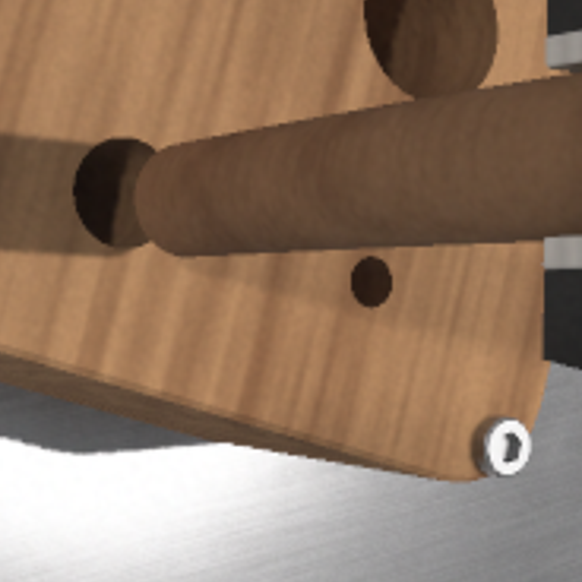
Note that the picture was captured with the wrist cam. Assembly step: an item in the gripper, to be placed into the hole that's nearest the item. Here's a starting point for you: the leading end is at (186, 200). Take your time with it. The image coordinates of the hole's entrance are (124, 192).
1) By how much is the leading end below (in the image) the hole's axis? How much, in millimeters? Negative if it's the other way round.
+1.5

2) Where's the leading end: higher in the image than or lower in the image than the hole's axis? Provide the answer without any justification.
Lower

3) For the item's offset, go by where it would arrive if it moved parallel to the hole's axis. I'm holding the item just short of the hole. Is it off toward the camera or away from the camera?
It's off away from the camera.

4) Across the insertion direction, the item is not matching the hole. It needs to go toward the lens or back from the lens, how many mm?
Toward the lens, 2.1 mm.

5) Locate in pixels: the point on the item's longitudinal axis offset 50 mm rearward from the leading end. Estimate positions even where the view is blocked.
(552, 159)

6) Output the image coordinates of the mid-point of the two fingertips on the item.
(570, 156)

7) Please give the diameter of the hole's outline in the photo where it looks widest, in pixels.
112 px

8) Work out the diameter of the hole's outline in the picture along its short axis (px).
101 px

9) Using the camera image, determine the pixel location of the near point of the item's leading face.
(135, 207)

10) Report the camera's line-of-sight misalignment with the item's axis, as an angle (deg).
28.3°

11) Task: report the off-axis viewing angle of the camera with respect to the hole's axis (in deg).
25.9°

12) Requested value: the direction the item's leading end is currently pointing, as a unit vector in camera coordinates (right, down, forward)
[-0.47, -0.08, 0.88]

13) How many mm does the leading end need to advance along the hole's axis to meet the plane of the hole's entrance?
8.2 mm

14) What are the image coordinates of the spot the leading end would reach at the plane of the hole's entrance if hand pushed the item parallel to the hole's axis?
(146, 205)

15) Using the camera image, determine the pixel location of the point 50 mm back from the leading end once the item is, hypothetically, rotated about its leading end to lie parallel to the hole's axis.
(552, 160)
